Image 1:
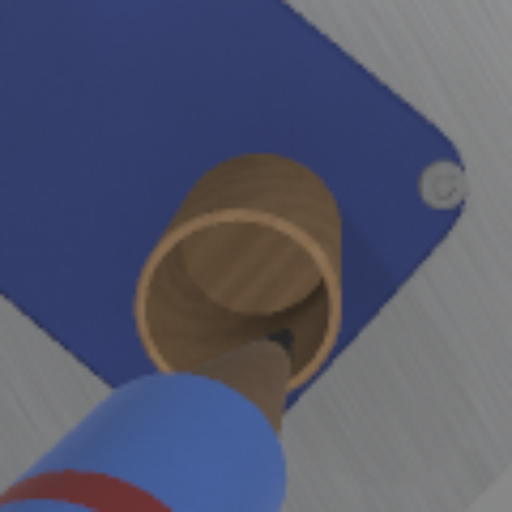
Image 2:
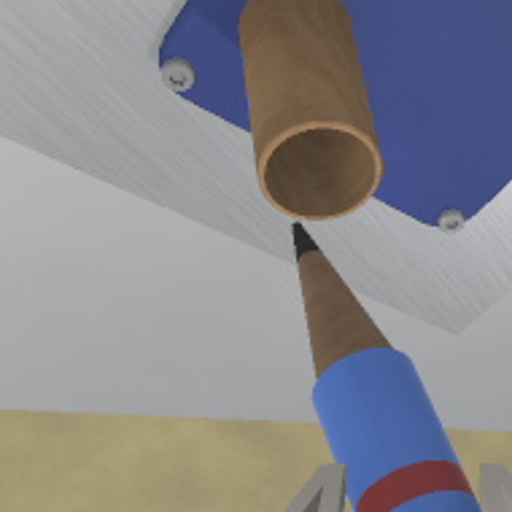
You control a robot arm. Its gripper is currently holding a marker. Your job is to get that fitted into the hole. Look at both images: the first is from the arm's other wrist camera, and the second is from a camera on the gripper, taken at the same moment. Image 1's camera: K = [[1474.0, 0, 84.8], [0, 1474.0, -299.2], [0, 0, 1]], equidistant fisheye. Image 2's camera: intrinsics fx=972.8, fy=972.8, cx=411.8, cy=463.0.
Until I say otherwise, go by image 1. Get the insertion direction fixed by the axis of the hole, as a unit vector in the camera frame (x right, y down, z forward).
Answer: [0.17, 0.16, 0.97]
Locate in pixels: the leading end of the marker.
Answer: (285, 336)
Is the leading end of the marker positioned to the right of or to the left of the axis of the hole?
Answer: Right
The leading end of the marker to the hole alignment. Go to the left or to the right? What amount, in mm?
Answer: Left, 5.8 mm
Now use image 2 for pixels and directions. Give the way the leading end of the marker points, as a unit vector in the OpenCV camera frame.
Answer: [-0.34, -0.78, 0.53]
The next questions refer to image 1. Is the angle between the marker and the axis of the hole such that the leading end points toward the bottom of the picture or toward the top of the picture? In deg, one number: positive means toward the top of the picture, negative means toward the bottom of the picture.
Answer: 2
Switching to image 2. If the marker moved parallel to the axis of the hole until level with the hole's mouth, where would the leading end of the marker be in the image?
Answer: (289, 179)
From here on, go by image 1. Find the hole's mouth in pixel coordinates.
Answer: (237, 309)
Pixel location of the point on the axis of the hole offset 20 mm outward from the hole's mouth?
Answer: (222, 359)
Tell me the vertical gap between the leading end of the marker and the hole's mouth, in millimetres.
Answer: 11.9 mm
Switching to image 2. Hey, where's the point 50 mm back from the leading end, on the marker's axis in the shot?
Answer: (388, 445)
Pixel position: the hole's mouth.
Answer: (320, 174)
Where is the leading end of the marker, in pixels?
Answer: (296, 225)
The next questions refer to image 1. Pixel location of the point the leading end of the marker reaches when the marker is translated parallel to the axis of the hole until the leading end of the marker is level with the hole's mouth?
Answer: (289, 308)
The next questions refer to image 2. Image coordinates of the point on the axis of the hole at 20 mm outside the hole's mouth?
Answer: (334, 253)
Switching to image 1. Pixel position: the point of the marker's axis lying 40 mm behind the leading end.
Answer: (174, 479)
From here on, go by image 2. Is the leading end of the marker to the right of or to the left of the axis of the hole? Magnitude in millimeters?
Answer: Left, 5.8 mm
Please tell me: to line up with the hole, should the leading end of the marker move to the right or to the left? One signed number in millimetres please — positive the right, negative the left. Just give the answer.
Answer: 5.8
